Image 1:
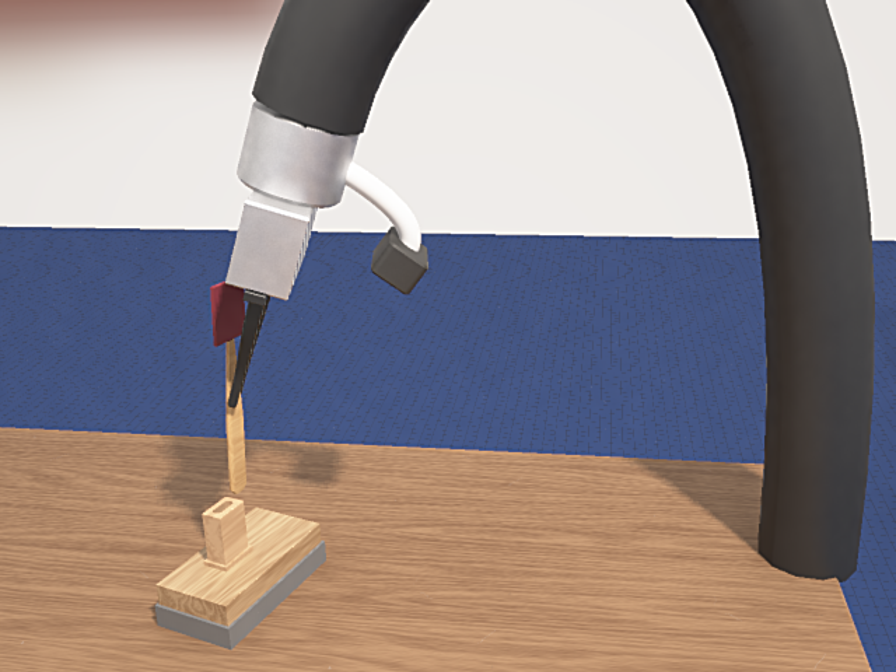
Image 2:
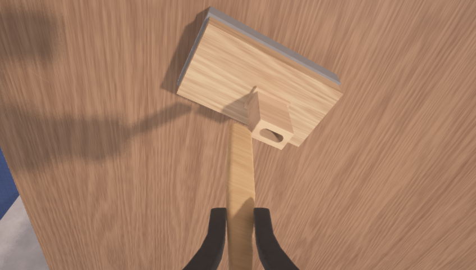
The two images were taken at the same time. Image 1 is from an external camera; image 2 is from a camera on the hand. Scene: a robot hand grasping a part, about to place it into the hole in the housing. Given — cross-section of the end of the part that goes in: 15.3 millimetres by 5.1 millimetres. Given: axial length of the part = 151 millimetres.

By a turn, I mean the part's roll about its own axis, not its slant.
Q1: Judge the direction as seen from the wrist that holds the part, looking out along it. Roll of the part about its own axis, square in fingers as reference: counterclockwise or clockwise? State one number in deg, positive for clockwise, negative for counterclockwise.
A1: 28
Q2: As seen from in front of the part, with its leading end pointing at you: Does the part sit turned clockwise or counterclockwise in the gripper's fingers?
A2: counterclockwise
